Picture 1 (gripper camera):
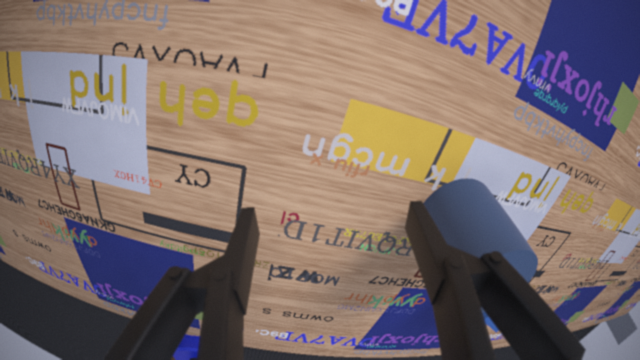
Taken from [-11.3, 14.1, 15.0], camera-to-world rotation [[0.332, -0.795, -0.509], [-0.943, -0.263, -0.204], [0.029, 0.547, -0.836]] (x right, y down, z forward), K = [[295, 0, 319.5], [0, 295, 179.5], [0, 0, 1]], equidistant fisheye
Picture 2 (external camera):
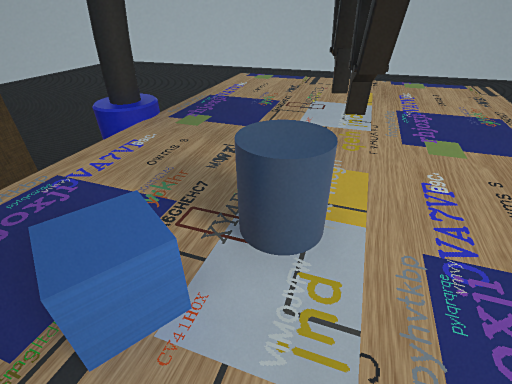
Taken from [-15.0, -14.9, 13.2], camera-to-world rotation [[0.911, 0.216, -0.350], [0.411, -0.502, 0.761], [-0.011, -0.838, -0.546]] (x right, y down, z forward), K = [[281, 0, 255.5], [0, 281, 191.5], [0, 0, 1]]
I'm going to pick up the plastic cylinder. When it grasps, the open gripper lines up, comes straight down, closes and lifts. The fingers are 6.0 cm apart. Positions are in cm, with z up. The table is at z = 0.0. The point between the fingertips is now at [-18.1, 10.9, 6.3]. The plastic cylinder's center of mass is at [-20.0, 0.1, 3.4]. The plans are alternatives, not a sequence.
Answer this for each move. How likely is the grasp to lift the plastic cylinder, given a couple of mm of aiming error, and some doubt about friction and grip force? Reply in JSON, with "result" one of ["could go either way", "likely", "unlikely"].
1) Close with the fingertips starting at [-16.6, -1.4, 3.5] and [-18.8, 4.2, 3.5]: {"result": "could go either way"}
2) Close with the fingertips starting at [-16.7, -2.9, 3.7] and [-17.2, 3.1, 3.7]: {"result": "unlikely"}
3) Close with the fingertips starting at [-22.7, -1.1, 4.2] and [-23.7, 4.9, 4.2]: {"result": "unlikely"}
